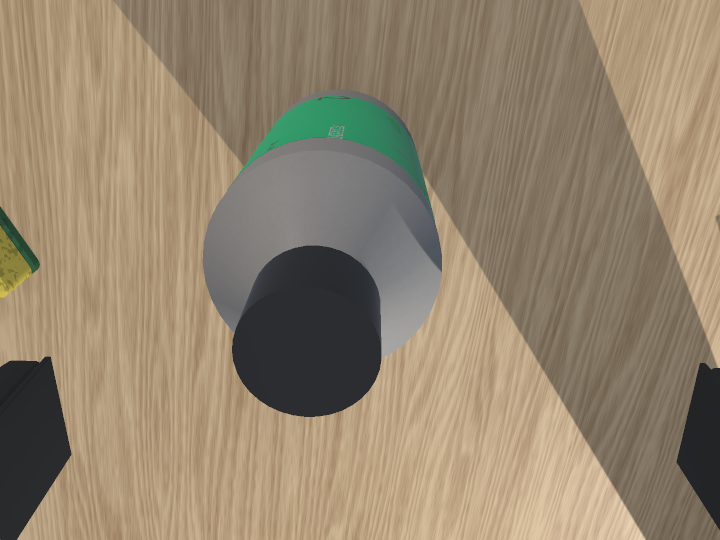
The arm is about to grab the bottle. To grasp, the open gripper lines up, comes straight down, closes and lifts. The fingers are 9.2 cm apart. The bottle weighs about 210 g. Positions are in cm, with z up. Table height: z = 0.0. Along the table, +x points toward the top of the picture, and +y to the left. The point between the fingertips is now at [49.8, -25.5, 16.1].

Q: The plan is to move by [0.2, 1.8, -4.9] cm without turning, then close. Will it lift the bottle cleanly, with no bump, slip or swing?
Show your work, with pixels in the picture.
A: Open fingertips: [73, 264] and [502, 267]
Their height above the table: 11.2 cm
Way in: clear.
The fingers overlap it by 2.3 cm from their tips.
Width at the pads: 2.9 cm
Once gripped, the pads press on it about 20° from head-on.
Weight: about 210 g
Center of mass: [331, 217], 0.7 cm horizontally from the middle of where it's gripped
The pads can hold that.
Answer: Yes

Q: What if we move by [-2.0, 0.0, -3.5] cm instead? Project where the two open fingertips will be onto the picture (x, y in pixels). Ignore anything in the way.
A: [152, 388] and [593, 393]

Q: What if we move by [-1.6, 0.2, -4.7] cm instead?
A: [157, 343] and [570, 347]

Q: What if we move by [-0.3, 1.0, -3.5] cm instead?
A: [92, 313] and [555, 318]

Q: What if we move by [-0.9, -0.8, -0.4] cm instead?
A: [131, 440] and [716, 447]

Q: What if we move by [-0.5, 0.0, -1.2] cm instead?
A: [97, 388] and [650, 394]

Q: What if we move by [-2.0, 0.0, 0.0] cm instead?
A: [84, 510] and [662, 518]
